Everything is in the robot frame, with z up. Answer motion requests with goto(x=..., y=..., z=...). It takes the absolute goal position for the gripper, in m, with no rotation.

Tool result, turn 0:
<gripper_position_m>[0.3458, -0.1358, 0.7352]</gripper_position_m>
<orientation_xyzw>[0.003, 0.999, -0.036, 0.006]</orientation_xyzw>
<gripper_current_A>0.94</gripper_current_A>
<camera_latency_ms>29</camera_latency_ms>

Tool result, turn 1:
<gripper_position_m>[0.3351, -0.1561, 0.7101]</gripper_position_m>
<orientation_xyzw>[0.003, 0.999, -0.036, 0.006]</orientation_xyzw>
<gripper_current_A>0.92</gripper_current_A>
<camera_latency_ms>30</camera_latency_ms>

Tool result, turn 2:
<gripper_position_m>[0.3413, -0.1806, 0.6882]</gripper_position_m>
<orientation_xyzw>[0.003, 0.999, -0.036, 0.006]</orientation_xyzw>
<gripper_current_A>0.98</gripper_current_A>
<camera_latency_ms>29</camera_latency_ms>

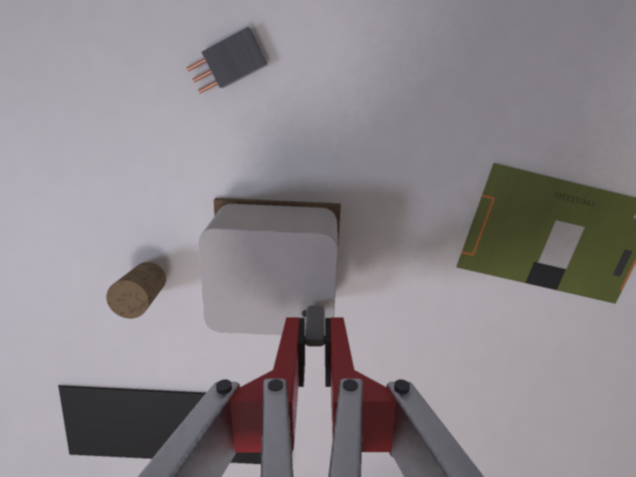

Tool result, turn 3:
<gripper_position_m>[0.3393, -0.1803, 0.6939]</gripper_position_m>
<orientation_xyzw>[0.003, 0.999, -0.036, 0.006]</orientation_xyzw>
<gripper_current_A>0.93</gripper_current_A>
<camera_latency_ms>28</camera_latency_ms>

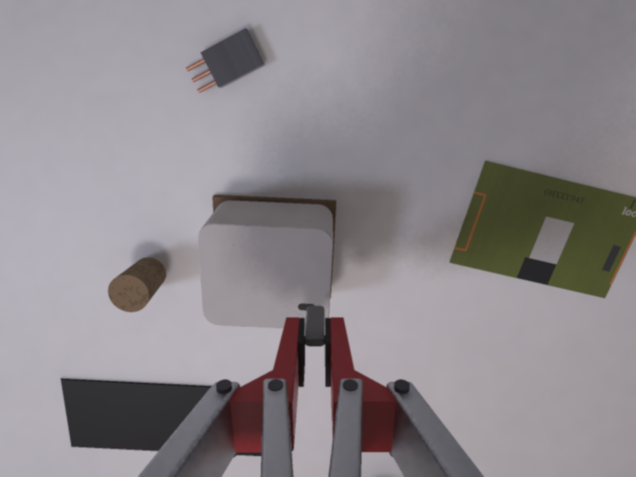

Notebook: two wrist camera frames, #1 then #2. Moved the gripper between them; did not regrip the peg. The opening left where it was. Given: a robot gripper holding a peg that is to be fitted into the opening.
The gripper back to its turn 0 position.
goto(x=0.3458, y=-0.1358, z=0.7352)
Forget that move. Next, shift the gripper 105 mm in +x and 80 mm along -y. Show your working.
Now at [0.3393, -0.1803, 0.6939]
Move by [0.1050, -0.0800, 0.0000]
x: 0.3393 + 0.1050 = 0.4443
y: -0.1803 - 0.0800 = -0.2603
z: 0.6939 + 0.0000 = 0.6939
Answer: goto(x=0.4443, y=-0.2603, z=0.6939)
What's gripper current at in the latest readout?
0.93 A
